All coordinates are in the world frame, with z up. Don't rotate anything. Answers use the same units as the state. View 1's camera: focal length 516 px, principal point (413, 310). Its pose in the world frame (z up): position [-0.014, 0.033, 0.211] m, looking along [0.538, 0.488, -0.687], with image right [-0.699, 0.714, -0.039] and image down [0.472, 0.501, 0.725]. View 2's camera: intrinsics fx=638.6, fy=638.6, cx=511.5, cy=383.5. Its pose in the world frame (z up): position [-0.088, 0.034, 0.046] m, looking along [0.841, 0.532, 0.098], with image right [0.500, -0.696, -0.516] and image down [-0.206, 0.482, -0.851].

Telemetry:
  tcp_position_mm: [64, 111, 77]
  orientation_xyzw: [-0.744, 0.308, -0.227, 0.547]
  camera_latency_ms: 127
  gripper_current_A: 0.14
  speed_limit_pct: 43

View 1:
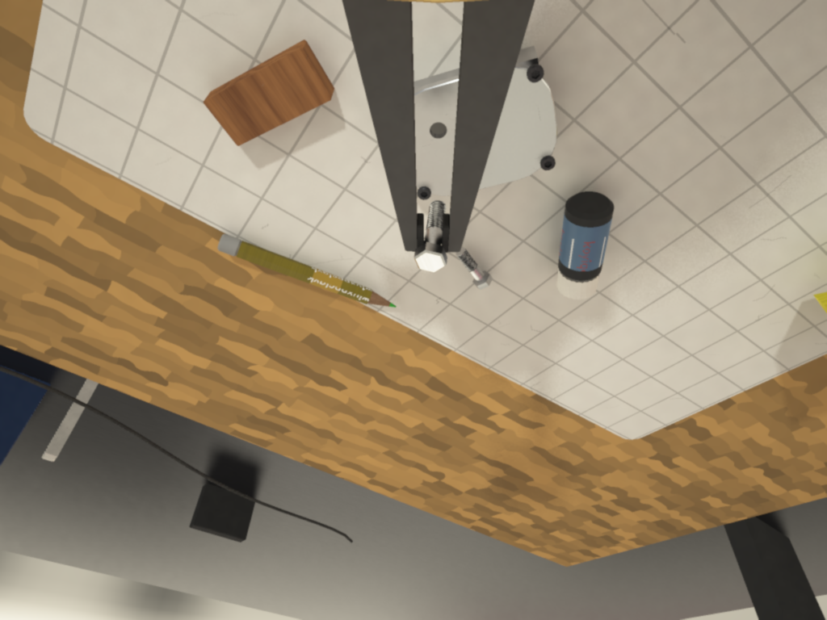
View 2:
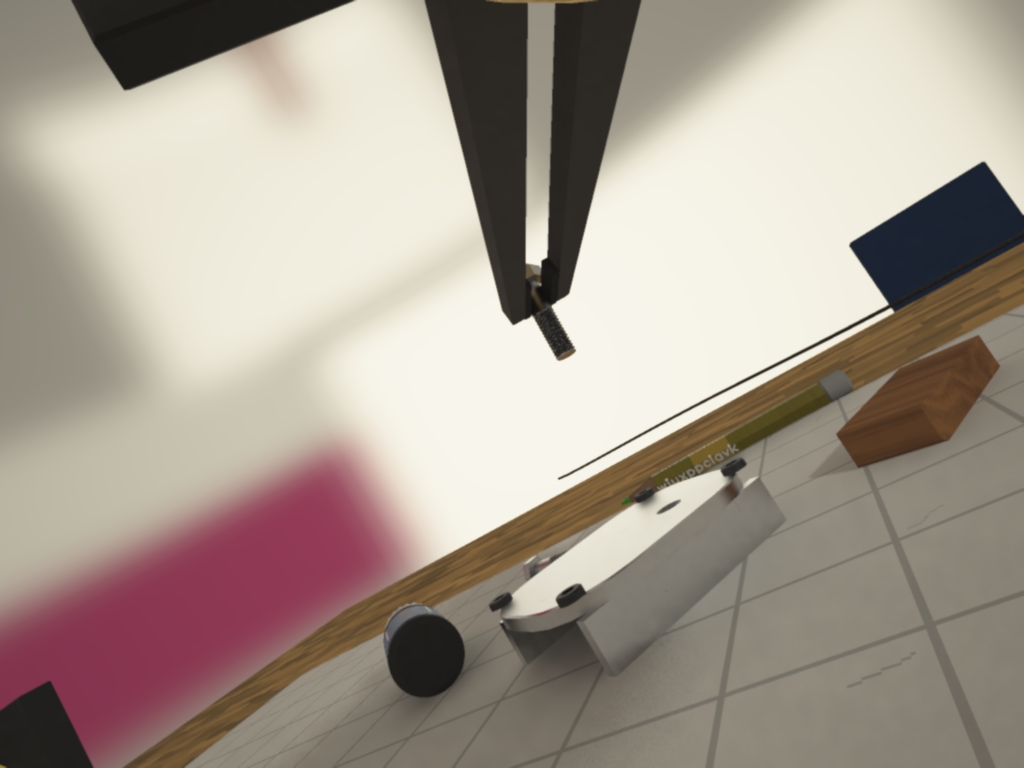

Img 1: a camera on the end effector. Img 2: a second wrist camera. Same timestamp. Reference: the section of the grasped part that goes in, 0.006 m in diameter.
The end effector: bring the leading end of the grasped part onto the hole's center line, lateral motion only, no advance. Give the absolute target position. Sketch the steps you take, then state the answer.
Now at [64, 111, 77]
Move by [-3, -3, 0]
x: 64 - 3 = 61
y: 111 - 3 = 108
z: 77 + 0 = 77
=> [61, 108, 77]
